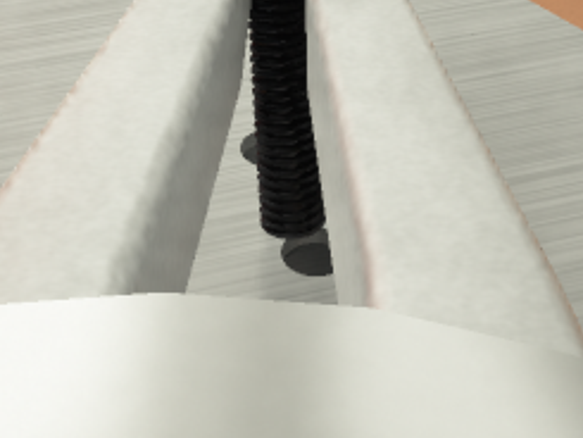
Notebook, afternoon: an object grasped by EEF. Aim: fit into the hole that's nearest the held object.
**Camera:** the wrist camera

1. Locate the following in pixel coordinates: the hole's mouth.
[315, 251]
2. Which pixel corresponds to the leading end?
[293, 222]
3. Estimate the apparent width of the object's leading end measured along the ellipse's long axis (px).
65
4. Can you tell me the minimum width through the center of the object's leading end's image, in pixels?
34
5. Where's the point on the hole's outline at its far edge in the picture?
[315, 227]
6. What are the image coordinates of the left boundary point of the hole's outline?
[280, 251]
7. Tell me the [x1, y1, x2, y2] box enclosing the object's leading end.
[260, 206, 325, 240]
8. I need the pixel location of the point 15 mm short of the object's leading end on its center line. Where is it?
[287, 105]
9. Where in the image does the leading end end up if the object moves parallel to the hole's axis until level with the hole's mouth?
[293, 278]
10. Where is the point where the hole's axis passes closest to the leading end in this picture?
[315, 197]
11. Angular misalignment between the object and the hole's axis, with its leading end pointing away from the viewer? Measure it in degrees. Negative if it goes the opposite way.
-10
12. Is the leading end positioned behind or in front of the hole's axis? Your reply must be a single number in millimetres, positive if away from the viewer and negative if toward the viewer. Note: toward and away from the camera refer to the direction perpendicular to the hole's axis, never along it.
-4.6
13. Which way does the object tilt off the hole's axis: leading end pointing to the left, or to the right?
right
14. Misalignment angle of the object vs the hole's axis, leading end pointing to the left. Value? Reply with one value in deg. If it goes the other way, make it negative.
-2
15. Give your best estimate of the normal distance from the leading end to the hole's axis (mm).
5.3
